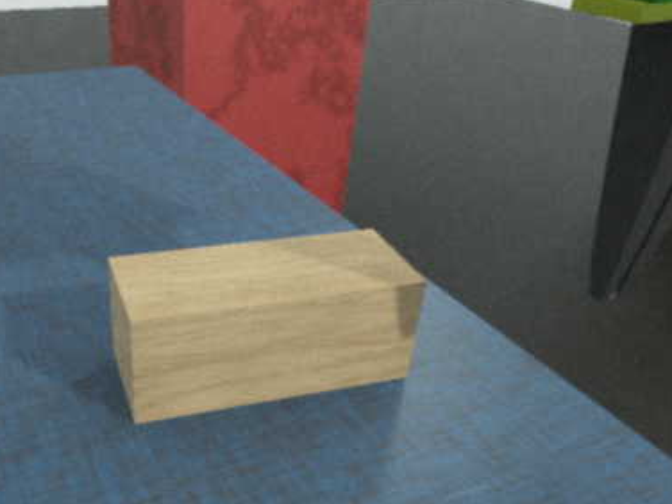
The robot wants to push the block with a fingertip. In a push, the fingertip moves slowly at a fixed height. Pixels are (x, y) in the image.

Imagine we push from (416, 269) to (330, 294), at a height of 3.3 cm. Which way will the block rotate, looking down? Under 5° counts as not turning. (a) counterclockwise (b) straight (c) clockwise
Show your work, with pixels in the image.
In the image, it goes mostly left.
The center of mass is at (262, 319). Projected to the push's height, it's at (262, 314).
The push's line passes through the center of mass.
Pushing left, through the center of mass, slides it with almost no turn.
Answer: b
